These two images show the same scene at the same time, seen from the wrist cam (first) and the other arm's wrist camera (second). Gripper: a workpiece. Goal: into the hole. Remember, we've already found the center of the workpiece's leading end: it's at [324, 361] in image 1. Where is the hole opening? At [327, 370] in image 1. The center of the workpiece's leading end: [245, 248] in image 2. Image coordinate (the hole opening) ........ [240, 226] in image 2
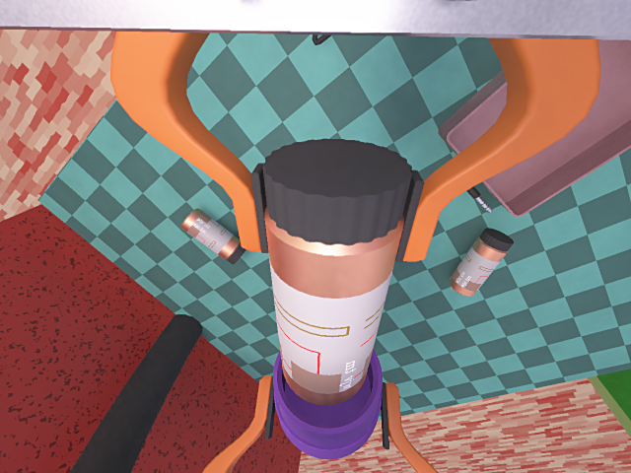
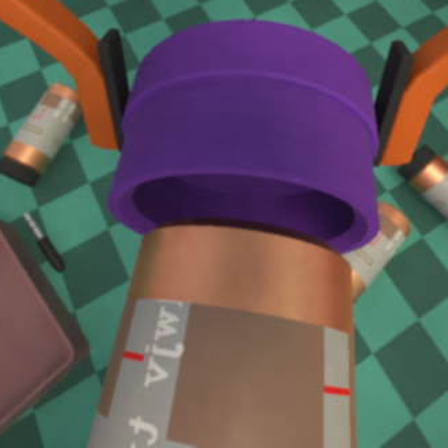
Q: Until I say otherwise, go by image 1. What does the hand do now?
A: Tilt the workpiece's back end 3 degrees left, pivoting on its leading end. Move the workpiece 2.1 mm to the near side. Then slide it straight in.
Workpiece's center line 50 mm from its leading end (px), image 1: [329, 285]
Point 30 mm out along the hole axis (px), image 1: [326, 331]
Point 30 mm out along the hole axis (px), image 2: [222, 432]
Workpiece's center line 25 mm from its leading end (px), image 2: [225, 415]
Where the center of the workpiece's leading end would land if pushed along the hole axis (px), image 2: [246, 231]
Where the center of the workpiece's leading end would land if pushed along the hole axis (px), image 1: [324, 365]
